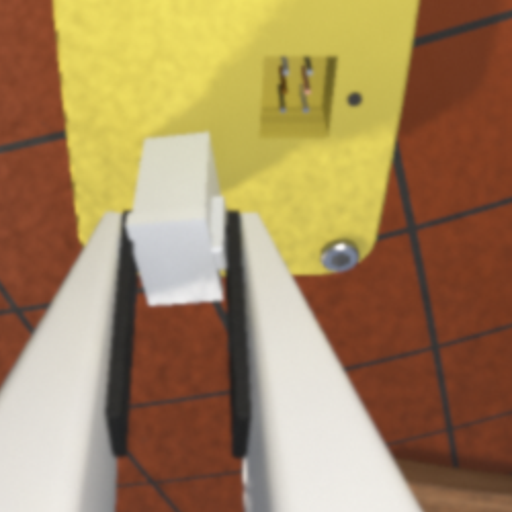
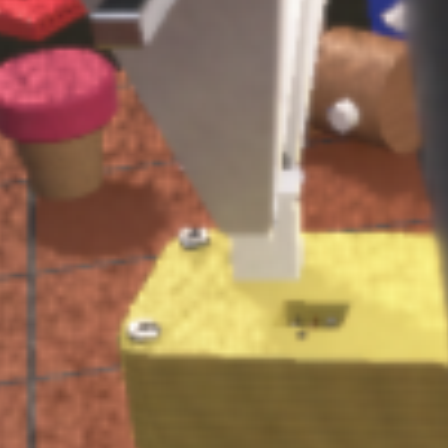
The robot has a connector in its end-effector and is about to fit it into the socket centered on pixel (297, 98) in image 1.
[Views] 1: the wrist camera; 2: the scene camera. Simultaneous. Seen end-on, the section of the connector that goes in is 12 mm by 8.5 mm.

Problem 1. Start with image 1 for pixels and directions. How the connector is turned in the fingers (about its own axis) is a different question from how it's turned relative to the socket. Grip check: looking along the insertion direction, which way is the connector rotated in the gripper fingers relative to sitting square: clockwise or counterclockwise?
Counterclockwise
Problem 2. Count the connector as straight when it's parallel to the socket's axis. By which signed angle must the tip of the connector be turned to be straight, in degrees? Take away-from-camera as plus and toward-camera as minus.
-3°
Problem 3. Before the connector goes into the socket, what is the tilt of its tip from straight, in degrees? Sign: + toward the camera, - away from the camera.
-3°
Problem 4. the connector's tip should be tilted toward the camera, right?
yes
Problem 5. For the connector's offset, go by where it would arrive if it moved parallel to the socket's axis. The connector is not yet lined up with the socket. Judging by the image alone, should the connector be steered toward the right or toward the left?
Toward the right
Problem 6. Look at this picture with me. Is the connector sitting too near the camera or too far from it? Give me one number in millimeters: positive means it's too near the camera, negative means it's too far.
-10.5 mm
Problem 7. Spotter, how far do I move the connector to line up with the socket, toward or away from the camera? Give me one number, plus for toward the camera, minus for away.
+10.5 mm
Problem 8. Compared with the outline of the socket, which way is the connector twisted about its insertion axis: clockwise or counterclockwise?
It's twisted counterclockwise.
